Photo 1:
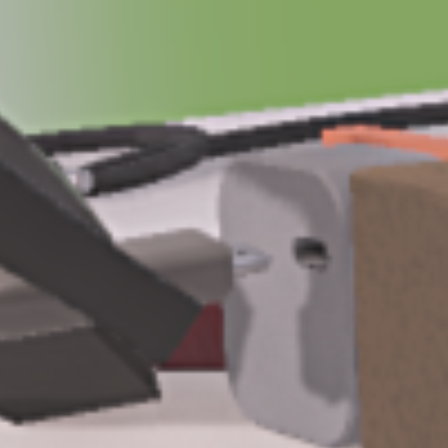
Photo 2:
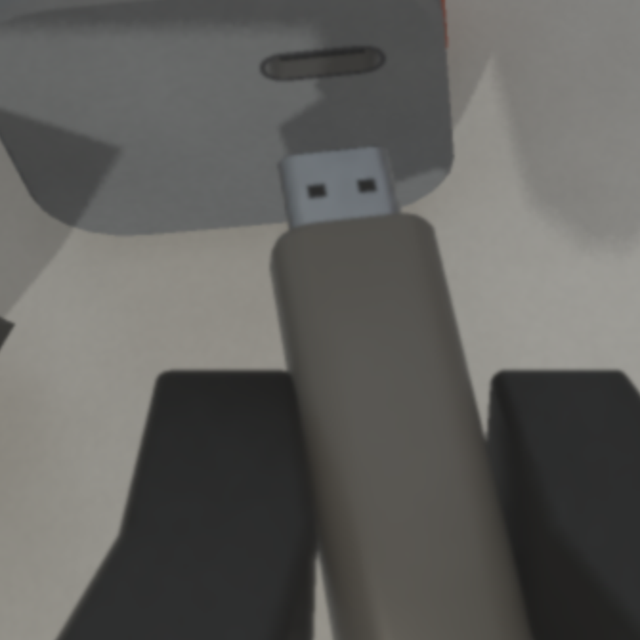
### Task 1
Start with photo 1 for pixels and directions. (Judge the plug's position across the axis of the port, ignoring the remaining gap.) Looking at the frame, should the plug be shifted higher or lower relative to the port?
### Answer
Lower

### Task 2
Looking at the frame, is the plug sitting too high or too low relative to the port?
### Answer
Too high

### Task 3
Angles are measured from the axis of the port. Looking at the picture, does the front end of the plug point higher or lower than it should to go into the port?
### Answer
higher

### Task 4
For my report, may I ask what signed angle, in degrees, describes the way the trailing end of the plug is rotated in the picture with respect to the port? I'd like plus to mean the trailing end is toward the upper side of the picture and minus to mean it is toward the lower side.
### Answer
-2°

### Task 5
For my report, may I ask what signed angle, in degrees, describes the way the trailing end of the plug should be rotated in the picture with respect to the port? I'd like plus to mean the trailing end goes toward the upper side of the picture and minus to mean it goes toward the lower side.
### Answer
+2°

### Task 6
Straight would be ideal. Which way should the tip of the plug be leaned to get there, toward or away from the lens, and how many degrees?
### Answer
Toward the lens, 6°

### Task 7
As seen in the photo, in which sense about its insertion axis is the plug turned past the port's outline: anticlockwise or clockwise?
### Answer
clockwise

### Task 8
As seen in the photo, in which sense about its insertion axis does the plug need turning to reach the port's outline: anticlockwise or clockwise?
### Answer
anticlockwise
